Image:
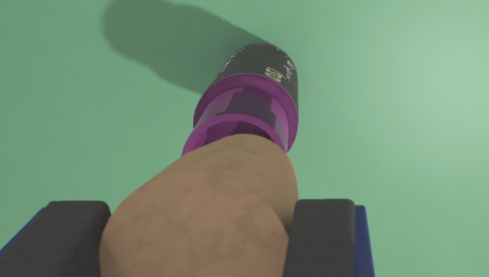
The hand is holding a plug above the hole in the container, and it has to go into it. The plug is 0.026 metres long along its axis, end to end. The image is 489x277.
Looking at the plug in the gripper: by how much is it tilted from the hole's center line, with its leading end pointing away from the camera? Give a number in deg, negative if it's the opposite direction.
1
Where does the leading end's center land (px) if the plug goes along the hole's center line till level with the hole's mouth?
(261, 114)
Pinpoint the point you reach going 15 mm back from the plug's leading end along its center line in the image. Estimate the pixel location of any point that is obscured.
(221, 223)
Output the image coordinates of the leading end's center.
(245, 183)
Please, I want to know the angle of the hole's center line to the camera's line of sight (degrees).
25
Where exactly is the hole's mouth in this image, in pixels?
(234, 162)
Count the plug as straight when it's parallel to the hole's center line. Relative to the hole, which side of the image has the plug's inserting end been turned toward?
Right
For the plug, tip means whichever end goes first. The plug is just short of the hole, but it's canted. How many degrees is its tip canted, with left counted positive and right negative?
-8°
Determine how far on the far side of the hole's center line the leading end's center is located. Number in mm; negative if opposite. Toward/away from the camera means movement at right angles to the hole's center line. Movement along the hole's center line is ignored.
-14.9
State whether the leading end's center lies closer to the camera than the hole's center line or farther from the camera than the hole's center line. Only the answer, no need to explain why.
closer
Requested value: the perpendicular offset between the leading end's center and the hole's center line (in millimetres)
15.3
